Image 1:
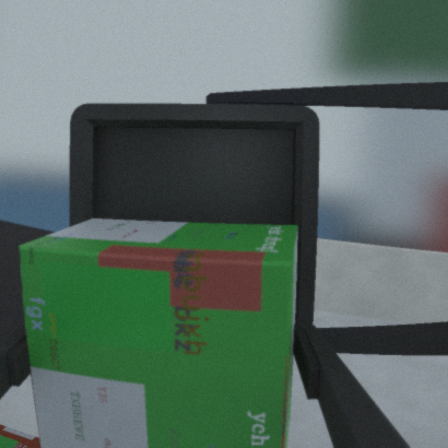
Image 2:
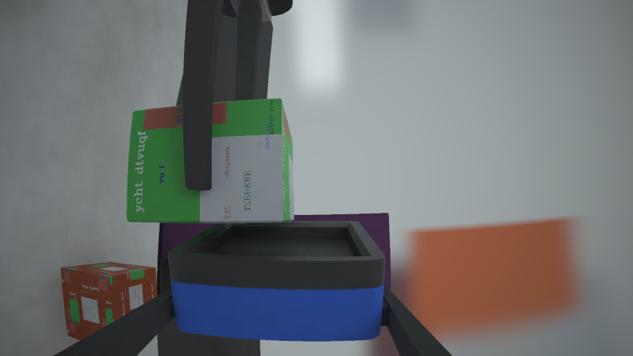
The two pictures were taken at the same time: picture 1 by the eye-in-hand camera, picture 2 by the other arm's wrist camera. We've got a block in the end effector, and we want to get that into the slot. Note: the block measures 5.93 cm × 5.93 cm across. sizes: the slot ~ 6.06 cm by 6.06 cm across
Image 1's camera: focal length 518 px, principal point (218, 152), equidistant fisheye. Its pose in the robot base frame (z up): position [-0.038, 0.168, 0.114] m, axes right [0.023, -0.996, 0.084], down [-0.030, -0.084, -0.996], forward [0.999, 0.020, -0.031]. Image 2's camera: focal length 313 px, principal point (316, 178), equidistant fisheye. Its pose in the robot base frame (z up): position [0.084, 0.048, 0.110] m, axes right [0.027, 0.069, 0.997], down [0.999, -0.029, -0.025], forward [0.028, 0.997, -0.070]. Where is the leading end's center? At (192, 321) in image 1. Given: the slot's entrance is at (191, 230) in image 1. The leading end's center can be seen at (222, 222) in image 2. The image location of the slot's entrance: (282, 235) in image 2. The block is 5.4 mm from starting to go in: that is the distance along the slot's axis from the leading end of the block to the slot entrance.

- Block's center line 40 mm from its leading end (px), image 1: (152, 381)
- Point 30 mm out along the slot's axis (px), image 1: (182, 249)
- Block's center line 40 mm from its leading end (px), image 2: (222, 132)
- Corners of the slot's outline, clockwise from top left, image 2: (187, 250), (232, 222), (346, 223), (364, 254)
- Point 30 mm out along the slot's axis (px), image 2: (281, 164)
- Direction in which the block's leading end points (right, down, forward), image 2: [0.03, 0.99, -0.12]
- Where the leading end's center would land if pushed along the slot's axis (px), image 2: (222, 234)
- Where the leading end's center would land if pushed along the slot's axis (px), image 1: (193, 315)
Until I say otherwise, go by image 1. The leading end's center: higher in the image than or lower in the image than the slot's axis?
Lower
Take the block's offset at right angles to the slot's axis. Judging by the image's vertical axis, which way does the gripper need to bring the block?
Up
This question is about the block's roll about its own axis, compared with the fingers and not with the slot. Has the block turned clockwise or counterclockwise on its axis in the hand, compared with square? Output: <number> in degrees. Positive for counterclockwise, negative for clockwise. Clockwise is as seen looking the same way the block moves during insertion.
0
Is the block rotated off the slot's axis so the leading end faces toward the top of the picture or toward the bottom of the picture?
Up
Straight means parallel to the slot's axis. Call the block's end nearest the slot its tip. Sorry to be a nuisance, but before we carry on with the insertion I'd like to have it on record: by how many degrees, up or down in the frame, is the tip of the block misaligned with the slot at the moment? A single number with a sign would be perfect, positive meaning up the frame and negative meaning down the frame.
+2°
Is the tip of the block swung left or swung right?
It's swung right.
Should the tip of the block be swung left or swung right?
It should be swung left.
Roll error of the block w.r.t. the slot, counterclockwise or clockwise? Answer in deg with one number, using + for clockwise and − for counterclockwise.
-1
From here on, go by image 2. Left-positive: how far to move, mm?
-25.8 mm
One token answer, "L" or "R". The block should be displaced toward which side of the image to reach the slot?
R
